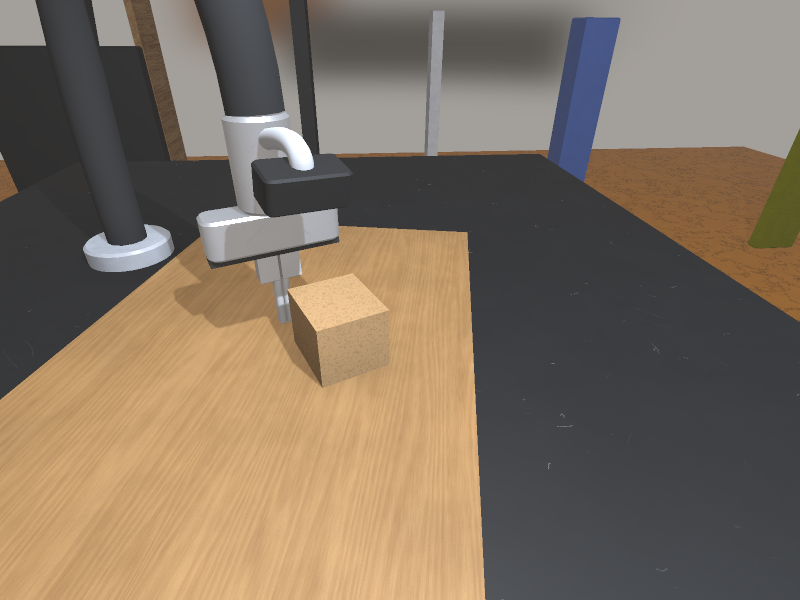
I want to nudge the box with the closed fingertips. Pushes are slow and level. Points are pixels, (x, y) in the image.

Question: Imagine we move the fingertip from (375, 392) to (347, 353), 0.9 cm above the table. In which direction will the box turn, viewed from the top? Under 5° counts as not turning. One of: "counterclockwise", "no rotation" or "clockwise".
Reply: no rotation
